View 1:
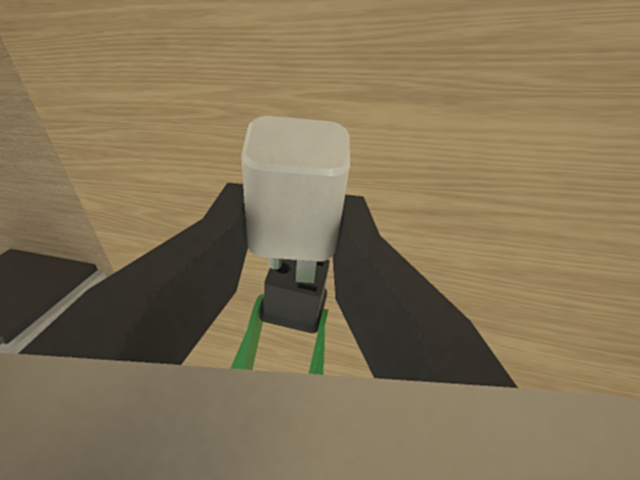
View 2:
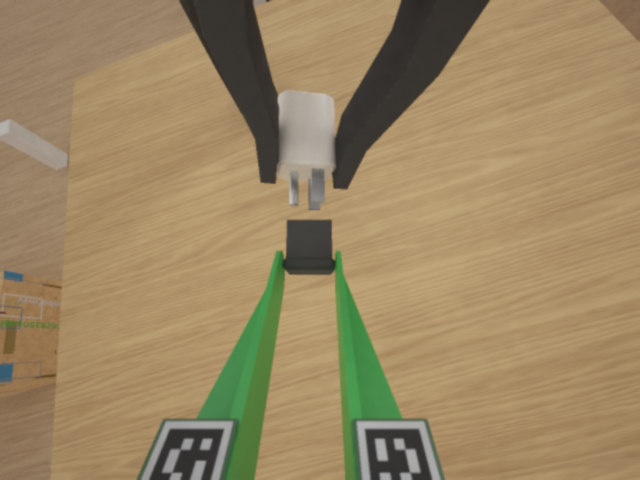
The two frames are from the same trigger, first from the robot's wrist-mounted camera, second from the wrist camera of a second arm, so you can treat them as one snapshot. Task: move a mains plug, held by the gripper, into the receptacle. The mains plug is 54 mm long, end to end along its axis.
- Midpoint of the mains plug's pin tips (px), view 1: (291, 265)
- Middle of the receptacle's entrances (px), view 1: (298, 271)
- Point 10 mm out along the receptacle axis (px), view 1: (300, 253)
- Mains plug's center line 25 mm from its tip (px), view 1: (293, 217)
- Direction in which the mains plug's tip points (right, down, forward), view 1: [-0.09, 0.65, 0.75]
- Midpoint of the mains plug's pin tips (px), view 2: (305, 206)
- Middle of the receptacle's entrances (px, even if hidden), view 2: (310, 225)
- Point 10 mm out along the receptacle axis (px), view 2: (310, 206)
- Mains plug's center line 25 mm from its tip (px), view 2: (305, 158)
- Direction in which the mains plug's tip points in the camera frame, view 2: [0.02, 0.99, -0.15]
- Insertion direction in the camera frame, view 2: [0.00, 0.98, -0.21]
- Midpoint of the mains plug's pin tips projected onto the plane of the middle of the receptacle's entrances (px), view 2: (305, 222)
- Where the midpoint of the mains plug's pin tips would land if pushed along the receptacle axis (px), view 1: (289, 280)

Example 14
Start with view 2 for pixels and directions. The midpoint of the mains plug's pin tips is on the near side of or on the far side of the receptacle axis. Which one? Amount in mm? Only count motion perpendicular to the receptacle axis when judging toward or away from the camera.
5.0 mm to the near side

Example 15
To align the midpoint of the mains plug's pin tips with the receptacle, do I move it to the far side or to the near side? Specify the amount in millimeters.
5.0 mm to the far side

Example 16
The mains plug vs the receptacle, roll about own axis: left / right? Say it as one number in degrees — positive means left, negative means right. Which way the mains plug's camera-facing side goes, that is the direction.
-11

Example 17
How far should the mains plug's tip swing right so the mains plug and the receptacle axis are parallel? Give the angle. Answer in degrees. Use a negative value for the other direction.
-1

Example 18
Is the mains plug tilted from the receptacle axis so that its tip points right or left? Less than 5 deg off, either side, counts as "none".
none

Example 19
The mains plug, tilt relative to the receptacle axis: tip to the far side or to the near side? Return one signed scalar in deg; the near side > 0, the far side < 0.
-3

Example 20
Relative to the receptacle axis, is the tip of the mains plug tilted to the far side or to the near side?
Far side

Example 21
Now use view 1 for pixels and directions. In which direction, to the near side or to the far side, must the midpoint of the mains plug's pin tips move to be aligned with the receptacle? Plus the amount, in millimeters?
4.7 mm to the far side

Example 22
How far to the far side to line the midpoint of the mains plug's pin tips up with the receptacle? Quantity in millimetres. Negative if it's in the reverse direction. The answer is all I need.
4.7

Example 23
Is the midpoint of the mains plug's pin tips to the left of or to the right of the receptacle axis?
Left
